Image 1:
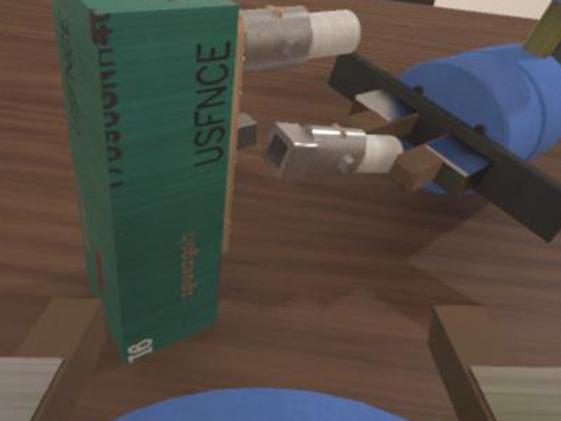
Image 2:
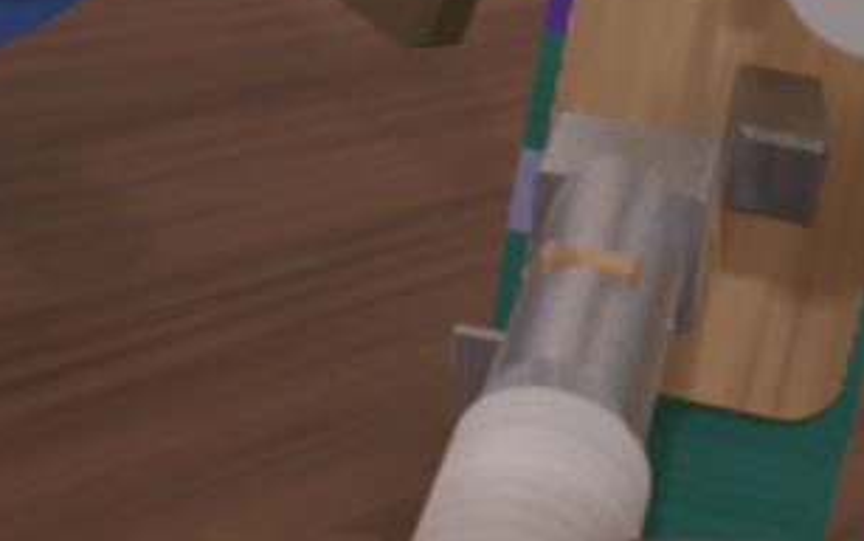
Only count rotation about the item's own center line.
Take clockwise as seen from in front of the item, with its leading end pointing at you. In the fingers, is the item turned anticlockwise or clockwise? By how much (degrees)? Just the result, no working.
anticlockwise, 1°
